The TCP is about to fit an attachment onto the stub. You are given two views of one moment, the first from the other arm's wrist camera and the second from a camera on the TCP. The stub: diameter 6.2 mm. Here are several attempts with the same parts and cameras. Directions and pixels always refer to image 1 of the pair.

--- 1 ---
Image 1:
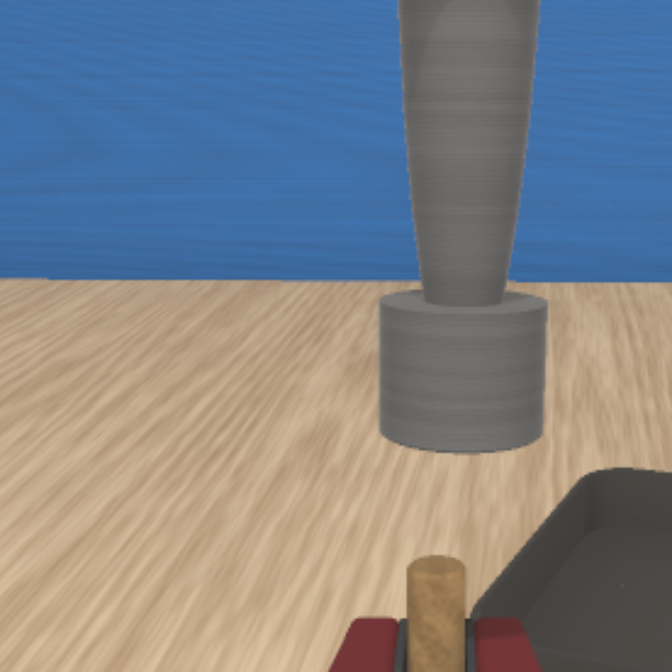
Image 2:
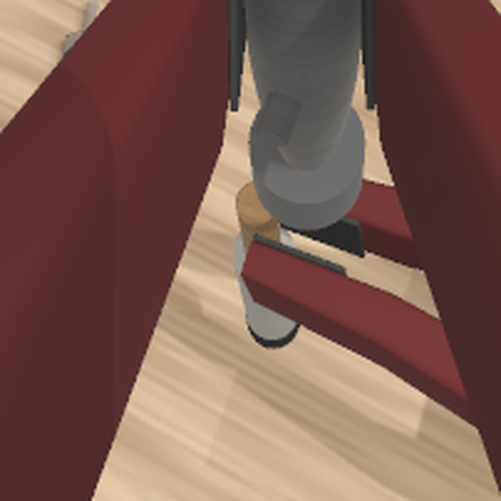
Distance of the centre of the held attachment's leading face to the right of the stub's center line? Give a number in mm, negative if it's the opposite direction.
2.4
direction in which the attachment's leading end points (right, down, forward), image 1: [-0.02, 0.97, 0.24]

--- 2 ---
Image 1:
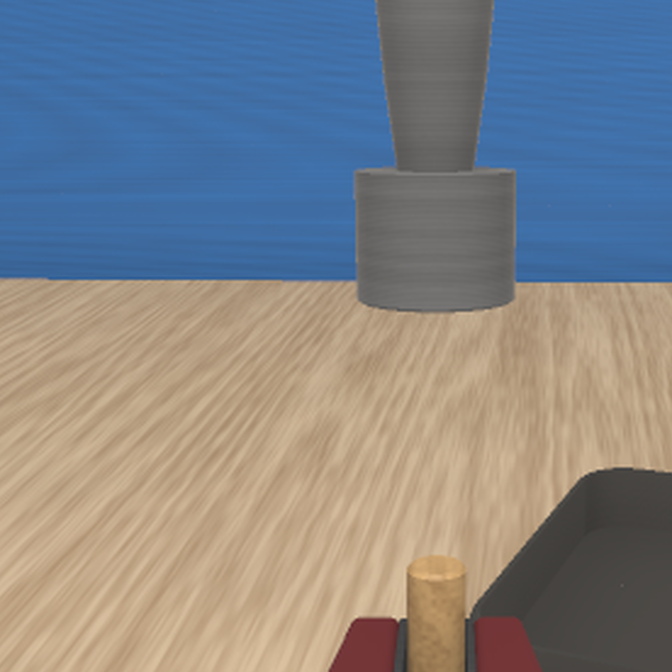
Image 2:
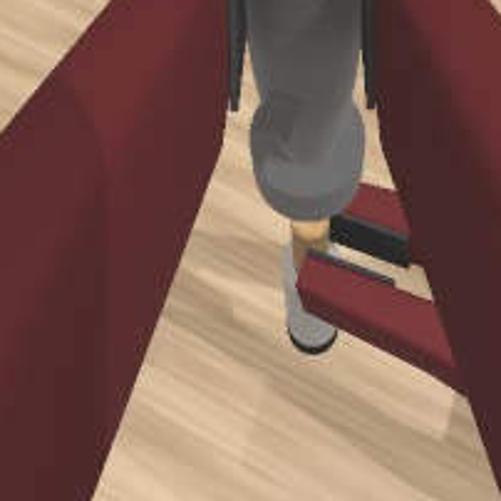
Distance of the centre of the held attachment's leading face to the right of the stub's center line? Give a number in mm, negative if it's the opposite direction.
0.0
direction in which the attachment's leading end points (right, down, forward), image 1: [0.00, 0.97, 0.25]

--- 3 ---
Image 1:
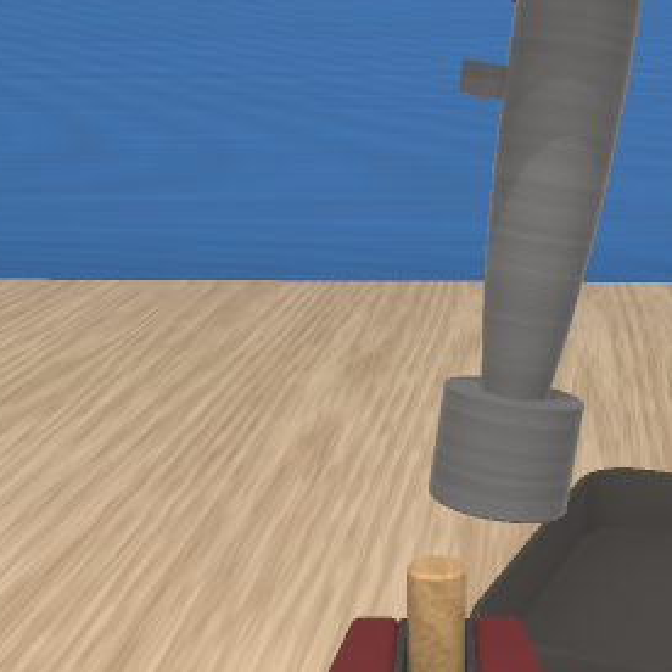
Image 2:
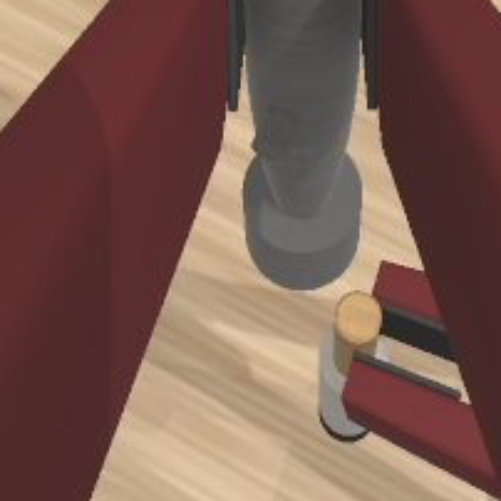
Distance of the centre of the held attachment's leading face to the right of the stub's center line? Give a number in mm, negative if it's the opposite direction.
6.3
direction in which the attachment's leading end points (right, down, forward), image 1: [-0.15, 0.97, 0.20]

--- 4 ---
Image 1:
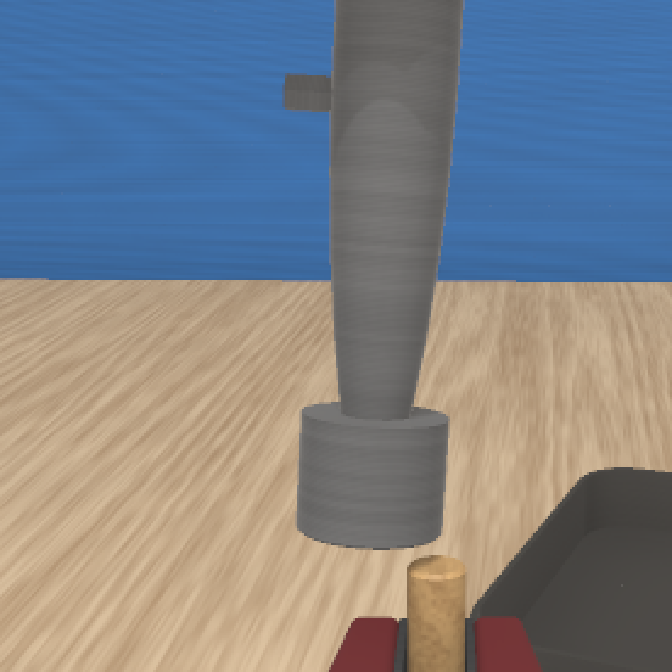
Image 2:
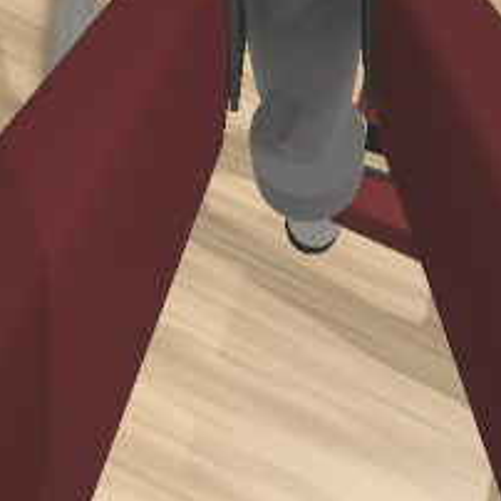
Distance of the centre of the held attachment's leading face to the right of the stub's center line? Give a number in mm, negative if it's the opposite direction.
-6.9
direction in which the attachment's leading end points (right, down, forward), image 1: [-0.07, 0.98, 0.16]

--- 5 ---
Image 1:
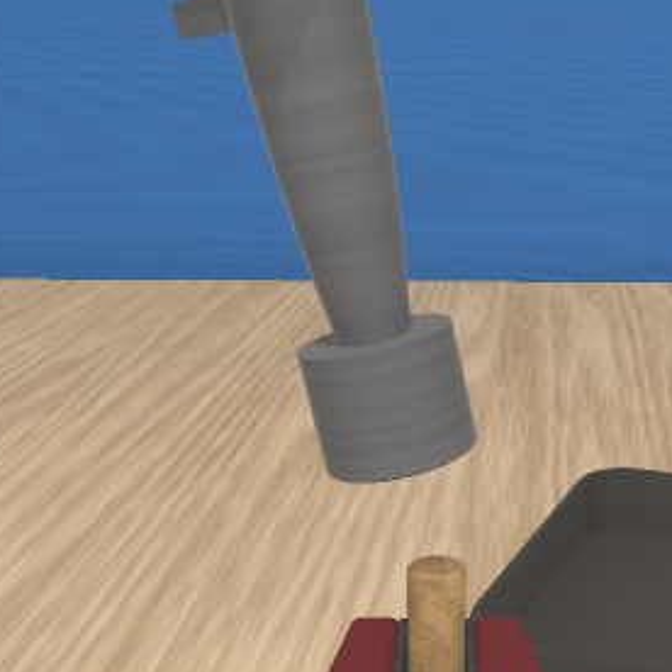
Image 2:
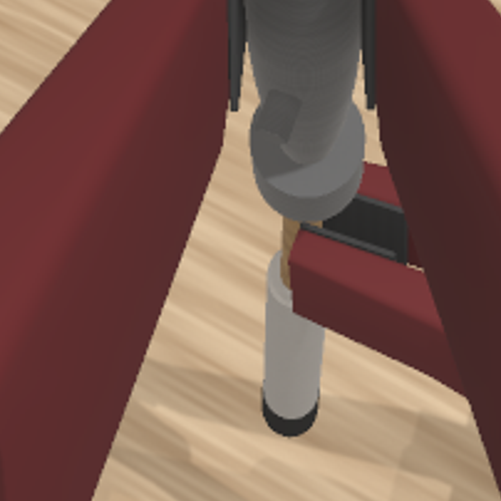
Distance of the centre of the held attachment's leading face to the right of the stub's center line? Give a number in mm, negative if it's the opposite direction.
-3.4
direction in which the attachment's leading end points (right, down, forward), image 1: [0.21, 0.94, 0.27]
